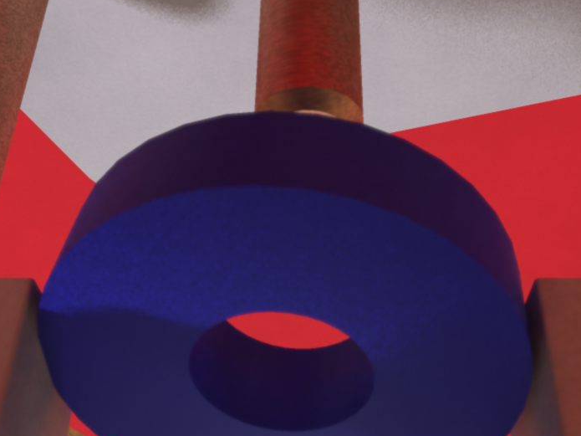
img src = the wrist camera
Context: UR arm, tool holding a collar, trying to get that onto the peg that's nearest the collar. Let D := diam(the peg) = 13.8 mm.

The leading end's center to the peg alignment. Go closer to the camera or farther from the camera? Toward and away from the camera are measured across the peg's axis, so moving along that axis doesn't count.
farther

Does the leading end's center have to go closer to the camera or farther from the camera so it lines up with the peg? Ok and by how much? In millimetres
farther, 7.6 mm

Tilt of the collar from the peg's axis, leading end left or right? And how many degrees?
right, 5°

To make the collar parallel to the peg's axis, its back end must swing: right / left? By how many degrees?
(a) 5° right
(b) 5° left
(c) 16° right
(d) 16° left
a

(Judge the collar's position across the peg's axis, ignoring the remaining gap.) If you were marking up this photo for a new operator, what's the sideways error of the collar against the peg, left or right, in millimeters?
Left, 1.5 mm

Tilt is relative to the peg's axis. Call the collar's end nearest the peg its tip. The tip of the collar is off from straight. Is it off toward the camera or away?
away

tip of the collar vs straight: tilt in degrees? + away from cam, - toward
+17°
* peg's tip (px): [308, 135]
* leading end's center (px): [293, 293]
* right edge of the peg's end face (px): [347, 135]
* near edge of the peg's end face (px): [309, 110]
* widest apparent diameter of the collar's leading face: 448 px
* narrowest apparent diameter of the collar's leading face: 312 px
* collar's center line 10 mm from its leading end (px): [281, 375]
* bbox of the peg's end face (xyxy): [269, 110, 347, 158]
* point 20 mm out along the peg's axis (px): [307, 279]
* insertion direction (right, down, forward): [0.00, -0.82, 0.58]
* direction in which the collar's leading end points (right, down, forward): [0.08, -0.61, 0.78]
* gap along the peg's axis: 25.5 mm
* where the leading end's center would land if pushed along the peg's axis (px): [297, 95]
